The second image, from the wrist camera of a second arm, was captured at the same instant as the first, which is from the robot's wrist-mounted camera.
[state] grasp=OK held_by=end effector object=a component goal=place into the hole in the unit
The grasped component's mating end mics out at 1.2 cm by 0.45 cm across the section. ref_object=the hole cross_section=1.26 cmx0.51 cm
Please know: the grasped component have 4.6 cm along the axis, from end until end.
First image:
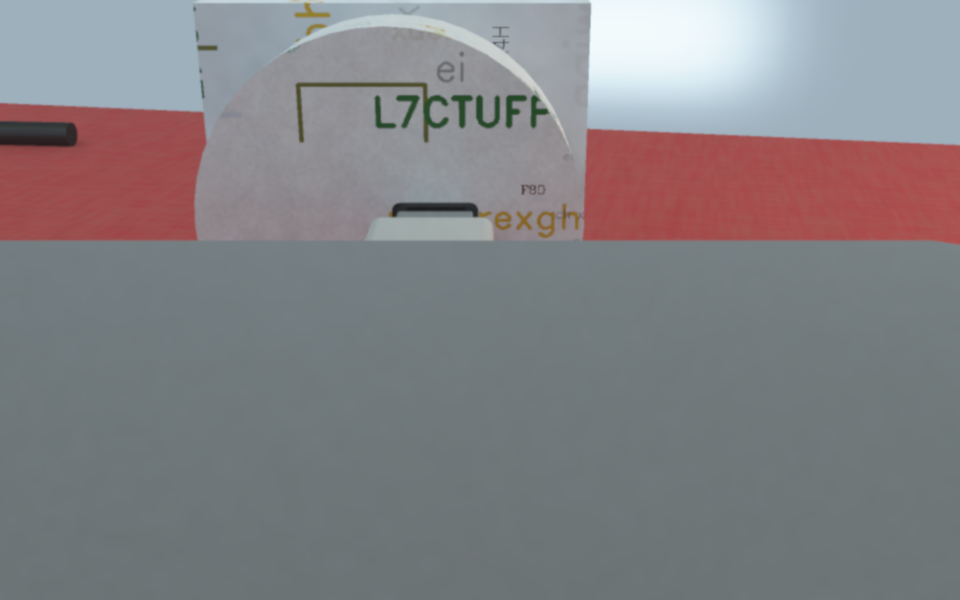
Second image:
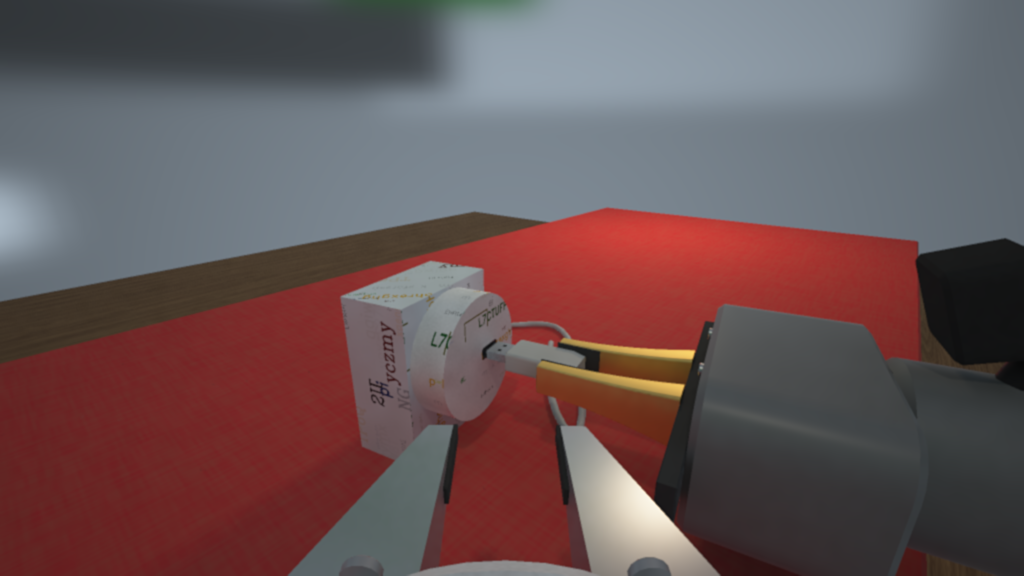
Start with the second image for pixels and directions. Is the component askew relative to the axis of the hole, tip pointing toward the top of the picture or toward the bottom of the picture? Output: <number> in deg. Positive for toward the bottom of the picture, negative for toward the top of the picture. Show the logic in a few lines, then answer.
Tip at [492, 349]
20 mm back along its center line: [528, 358]
If it were straight, that would be at [528, 358]
The difference has a component of 0.1 px toward the top of the picture
At about 2.09 px/mm, that's 0.1 / 2.09 = 0.0 mm
Its rear end leans asin(0.0 / 20) = 0° that way
So: 0
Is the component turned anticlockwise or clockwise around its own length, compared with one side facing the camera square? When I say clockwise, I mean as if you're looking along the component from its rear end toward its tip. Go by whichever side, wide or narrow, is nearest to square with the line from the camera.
anticlockwise
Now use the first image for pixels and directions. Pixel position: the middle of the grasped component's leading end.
[435, 224]
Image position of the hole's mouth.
[435, 222]
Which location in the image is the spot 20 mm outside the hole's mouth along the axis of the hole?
[429, 262]
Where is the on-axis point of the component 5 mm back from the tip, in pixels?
[434, 233]
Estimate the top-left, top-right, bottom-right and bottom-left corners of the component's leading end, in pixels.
[397, 211], [472, 211], [472, 237], [398, 237]
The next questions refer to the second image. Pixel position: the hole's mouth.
[489, 349]
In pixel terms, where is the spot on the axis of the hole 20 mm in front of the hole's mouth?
[524, 357]
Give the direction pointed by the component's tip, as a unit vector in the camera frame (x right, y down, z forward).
[-0.88, -0.15, 0.45]
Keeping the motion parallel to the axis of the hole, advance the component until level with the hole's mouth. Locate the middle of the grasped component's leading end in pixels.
[489, 348]
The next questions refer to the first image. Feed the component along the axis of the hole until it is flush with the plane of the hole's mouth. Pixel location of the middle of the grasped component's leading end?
[435, 221]
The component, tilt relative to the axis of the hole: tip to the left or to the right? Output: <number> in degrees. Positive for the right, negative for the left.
0
